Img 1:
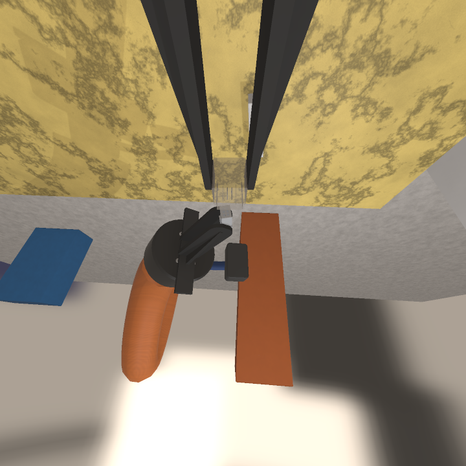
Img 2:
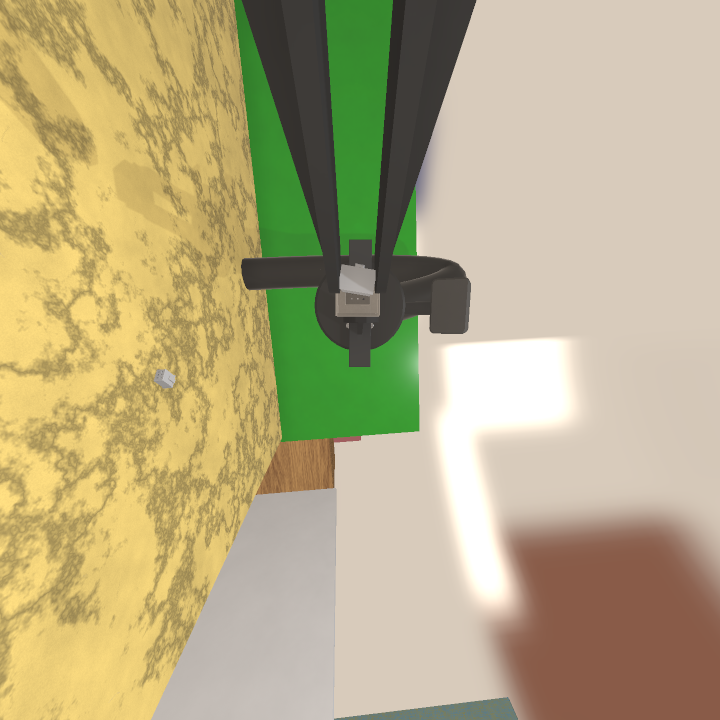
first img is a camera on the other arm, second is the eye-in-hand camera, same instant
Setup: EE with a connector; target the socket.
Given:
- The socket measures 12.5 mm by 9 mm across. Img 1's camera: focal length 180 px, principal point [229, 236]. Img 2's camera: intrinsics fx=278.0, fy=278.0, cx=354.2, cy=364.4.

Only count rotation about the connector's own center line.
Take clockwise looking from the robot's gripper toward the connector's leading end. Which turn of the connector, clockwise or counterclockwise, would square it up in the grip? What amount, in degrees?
9 deg counterclockwise

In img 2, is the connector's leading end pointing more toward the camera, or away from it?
Away

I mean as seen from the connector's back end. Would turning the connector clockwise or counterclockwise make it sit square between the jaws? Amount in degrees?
9 deg counterclockwise
